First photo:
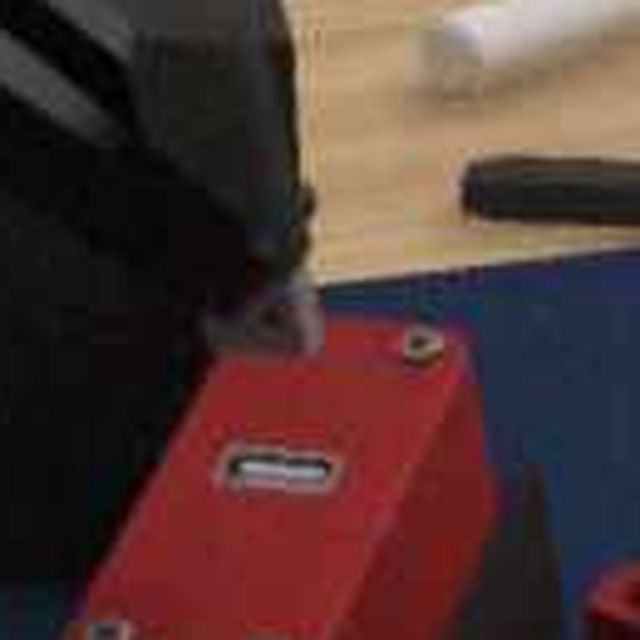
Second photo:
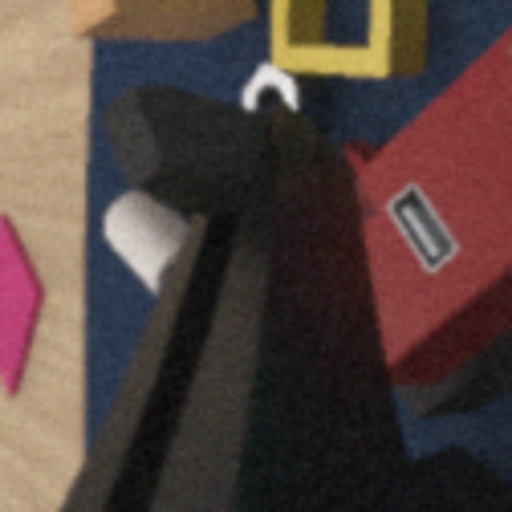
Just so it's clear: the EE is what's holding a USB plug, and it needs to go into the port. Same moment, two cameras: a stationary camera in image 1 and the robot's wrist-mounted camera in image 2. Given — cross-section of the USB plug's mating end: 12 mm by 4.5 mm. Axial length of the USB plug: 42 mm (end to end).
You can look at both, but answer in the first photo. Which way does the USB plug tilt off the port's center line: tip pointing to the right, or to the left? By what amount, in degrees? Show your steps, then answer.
Tip at (267, 344)
30 mm back along its center line: (210, 118)
If it were straight, that would be at (216, 122)
The difference has a component of 5.3 px to the left
At about 9.73 px/mm, that's 5.3 / 9.73 = 0.5 mm
Its tail end leans asin(0.5 / 30) = 1° that way, so its tip points to the right
Answer: 1° right
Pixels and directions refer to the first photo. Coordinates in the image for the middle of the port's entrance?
(278, 469)
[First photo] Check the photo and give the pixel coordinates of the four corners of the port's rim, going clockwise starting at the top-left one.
(233, 448), (338, 460), (323, 490), (217, 478)
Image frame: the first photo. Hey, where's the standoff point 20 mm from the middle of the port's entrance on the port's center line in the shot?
(245, 331)
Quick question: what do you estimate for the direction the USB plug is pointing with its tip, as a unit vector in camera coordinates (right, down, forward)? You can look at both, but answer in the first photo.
[0.09, 0.73, 0.68]
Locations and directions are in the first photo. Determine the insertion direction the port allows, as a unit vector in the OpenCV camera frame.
[0.06, 0.72, 0.69]
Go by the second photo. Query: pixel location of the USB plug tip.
(347, 185)
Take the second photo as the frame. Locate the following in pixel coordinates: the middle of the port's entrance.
(422, 227)
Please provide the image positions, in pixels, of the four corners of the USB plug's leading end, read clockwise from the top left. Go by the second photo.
(317, 161), (340, 142), (379, 211), (355, 230)
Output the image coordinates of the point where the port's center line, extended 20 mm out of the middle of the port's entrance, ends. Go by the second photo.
(350, 211)
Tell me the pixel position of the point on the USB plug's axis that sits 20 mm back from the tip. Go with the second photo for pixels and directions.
(257, 166)
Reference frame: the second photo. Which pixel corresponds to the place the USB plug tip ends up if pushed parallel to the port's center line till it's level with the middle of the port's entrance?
(419, 204)
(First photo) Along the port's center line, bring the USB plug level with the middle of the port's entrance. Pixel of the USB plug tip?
(299, 482)
